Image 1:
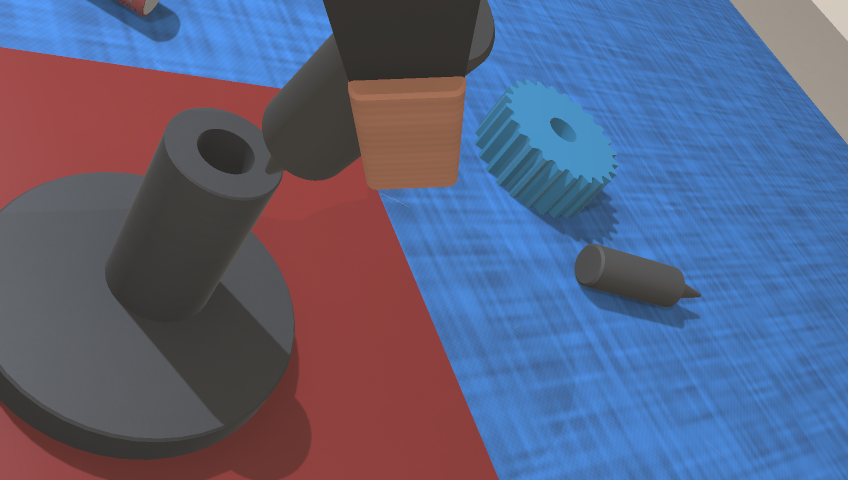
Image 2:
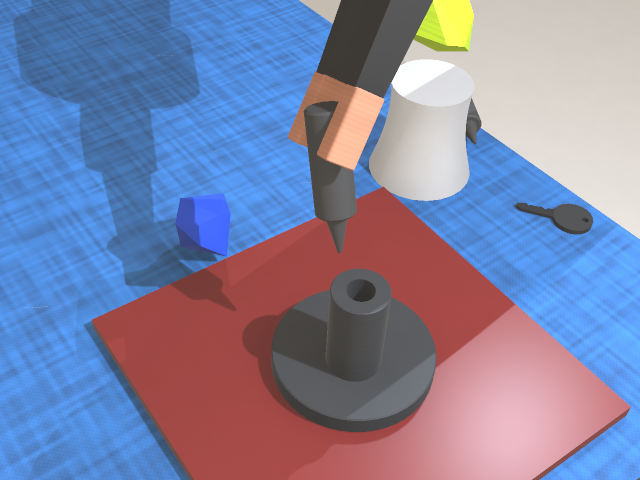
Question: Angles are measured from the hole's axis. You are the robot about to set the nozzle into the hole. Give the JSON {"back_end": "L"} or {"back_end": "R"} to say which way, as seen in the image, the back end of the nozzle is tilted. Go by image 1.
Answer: {"back_end": "R"}
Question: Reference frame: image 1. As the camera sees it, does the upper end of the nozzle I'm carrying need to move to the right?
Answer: No
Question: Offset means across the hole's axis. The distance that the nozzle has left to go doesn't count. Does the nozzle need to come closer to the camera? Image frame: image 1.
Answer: No.
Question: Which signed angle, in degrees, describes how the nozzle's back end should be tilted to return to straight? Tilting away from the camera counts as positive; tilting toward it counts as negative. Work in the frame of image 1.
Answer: +20°
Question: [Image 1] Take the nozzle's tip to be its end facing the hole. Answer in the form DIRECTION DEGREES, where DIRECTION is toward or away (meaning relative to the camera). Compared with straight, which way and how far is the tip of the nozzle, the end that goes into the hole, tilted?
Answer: away 20
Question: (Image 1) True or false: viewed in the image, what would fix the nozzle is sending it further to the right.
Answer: False
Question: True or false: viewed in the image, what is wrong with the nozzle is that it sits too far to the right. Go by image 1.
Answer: True
